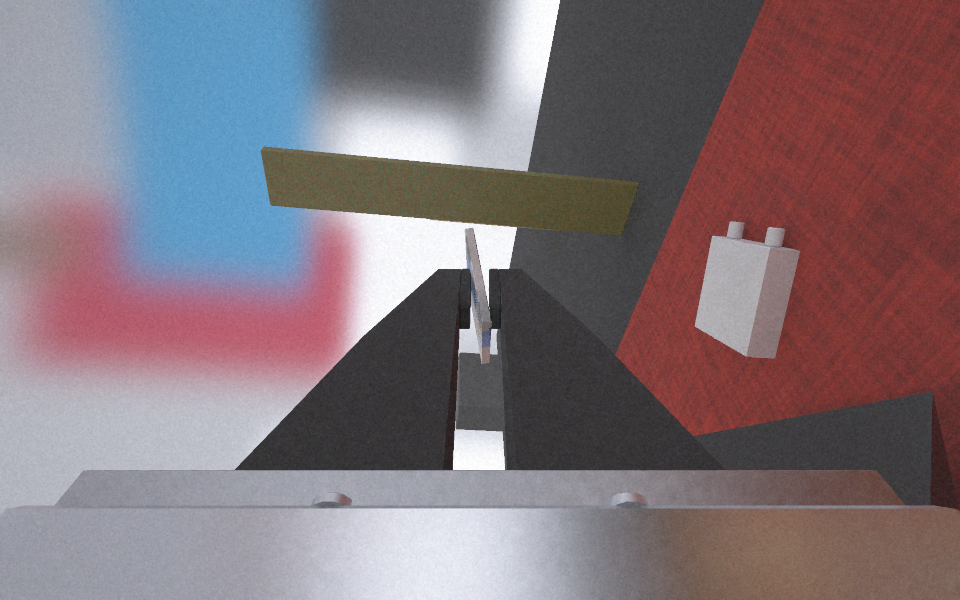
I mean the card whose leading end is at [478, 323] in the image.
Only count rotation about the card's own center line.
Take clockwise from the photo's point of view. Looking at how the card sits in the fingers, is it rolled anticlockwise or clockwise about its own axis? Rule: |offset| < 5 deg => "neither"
Anticlockwise
